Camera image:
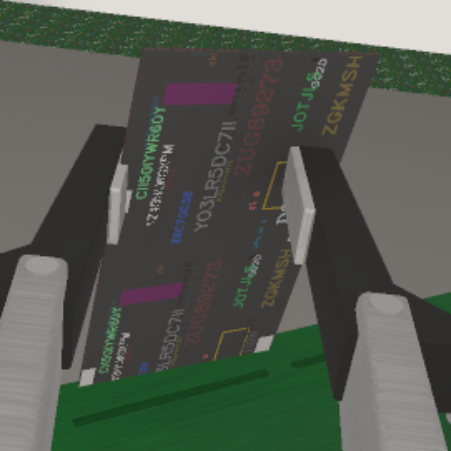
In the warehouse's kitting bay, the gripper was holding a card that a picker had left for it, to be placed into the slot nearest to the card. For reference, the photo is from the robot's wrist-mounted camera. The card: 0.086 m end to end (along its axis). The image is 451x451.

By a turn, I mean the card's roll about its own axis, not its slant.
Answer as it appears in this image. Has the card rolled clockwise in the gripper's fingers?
no

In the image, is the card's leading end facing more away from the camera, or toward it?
away
